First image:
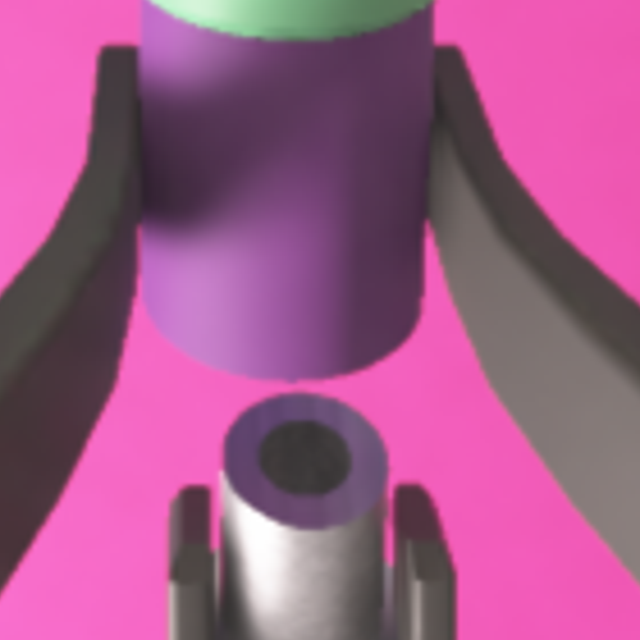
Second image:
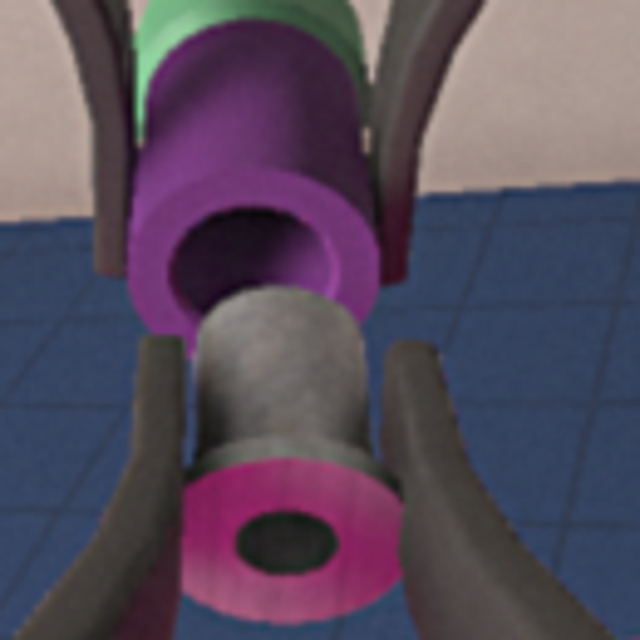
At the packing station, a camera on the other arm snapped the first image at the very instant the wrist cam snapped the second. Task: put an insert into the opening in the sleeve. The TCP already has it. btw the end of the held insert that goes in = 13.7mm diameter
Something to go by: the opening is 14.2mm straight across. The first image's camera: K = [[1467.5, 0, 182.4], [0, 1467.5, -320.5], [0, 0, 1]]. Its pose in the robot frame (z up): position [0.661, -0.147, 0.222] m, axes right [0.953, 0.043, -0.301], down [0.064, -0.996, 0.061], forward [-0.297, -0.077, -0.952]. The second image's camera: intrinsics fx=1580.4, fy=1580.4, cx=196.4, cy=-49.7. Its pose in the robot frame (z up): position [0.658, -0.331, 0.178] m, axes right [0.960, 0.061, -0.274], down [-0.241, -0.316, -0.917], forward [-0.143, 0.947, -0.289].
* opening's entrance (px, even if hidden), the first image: (281, 287)
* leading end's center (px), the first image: (304, 457)
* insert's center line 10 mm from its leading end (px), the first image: (302, 550)
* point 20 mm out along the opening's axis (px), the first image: (278, 499)
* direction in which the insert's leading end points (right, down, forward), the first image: [-0.01, -0.95, -0.32]
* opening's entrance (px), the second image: (253, 274)
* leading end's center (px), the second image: (279, 348)
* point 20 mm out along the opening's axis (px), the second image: (255, 434)
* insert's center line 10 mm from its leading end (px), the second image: (283, 447)
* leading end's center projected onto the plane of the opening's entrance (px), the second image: (275, 248)
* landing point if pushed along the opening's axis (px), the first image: (307, 311)
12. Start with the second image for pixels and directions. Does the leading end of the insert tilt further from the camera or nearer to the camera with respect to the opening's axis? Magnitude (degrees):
nearer, 7 degrees
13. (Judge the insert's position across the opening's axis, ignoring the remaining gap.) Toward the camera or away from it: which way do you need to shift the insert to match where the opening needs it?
Away
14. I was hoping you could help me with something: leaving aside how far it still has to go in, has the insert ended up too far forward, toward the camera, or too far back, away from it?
forward
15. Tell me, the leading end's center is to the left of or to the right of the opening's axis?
right
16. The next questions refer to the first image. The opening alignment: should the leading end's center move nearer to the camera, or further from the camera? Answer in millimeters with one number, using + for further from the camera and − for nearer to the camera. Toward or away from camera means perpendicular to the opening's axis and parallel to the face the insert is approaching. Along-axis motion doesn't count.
2.8
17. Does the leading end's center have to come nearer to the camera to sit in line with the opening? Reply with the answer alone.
no
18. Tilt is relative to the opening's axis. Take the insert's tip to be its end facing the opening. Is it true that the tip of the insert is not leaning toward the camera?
No
